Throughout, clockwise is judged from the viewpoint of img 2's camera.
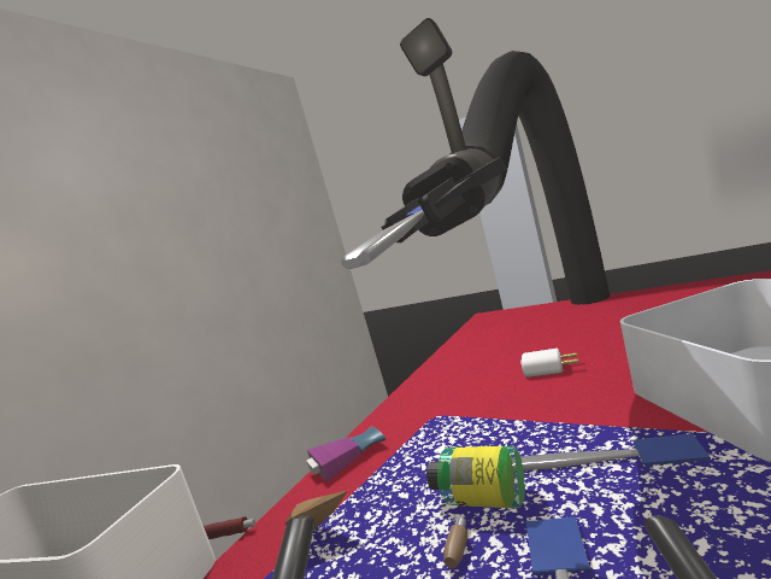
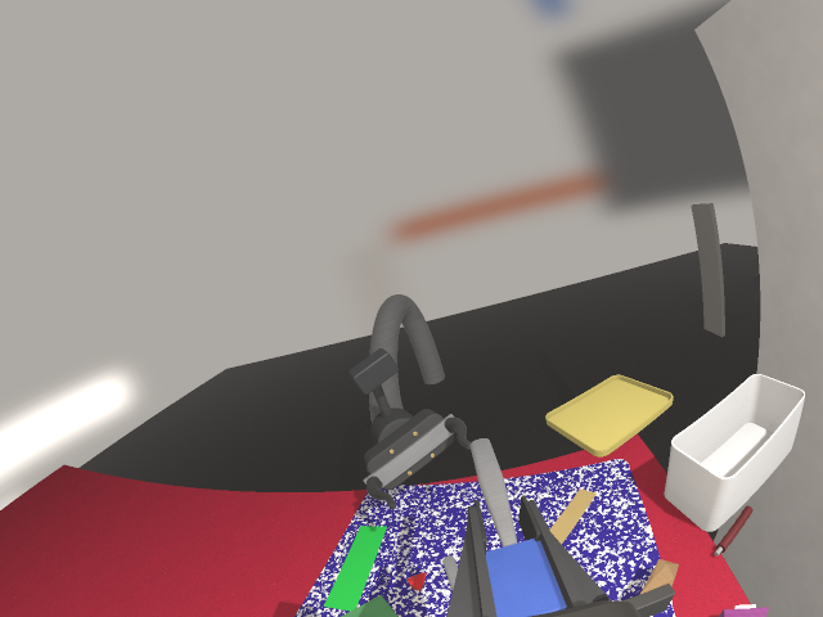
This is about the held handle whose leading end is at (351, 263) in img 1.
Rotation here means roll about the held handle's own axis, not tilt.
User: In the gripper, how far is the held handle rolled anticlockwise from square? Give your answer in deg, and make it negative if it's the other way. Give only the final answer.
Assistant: 13
